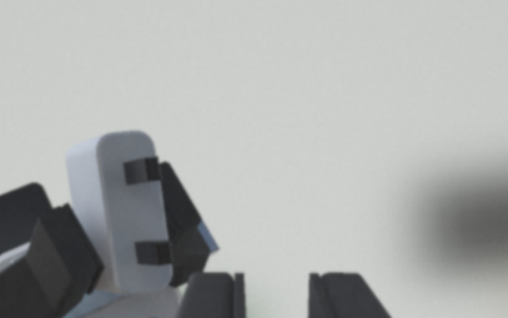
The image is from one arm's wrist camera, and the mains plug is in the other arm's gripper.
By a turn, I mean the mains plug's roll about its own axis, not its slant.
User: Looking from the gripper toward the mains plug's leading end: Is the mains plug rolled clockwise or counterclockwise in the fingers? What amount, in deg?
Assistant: Counterclockwise, 15 degrees

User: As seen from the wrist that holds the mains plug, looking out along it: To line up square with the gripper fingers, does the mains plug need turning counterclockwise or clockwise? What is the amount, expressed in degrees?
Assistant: Clockwise, 15 degrees

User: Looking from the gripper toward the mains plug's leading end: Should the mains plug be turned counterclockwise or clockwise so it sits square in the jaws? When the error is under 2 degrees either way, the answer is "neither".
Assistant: Clockwise
